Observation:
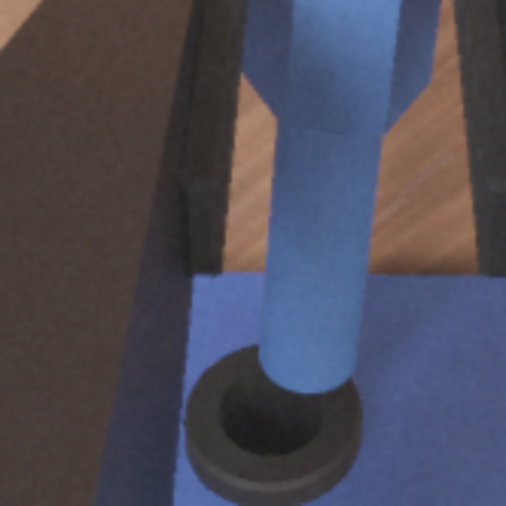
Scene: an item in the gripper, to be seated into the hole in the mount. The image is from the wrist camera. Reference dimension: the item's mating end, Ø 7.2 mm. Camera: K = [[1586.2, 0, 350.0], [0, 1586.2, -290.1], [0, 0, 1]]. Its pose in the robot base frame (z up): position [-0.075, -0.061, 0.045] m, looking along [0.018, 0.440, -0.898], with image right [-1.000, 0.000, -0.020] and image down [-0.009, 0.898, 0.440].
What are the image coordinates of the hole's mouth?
(272, 409)

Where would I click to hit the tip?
(306, 362)

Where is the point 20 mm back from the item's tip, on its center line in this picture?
(327, 151)

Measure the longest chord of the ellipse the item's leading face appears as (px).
71

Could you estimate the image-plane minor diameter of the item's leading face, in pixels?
57

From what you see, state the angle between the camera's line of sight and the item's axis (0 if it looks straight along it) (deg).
41

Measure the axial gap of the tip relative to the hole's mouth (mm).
2.0

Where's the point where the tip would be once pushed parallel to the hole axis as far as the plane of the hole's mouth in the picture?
(307, 381)

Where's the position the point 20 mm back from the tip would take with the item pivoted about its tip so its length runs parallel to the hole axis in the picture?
(303, 150)

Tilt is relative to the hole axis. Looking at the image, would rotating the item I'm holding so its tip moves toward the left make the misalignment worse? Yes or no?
Yes

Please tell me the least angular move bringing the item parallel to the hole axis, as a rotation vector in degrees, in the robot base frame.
[0, 0, 5]

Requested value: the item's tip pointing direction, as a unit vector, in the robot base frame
[0.08, 1.00, 0.00]

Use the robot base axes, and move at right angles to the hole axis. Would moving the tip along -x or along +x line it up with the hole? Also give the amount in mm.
2.4 mm +x

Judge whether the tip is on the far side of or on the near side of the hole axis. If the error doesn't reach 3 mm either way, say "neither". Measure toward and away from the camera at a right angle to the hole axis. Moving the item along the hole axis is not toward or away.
neither

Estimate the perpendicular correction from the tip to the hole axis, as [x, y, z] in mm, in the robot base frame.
[2.4, 0.0, 2.5]
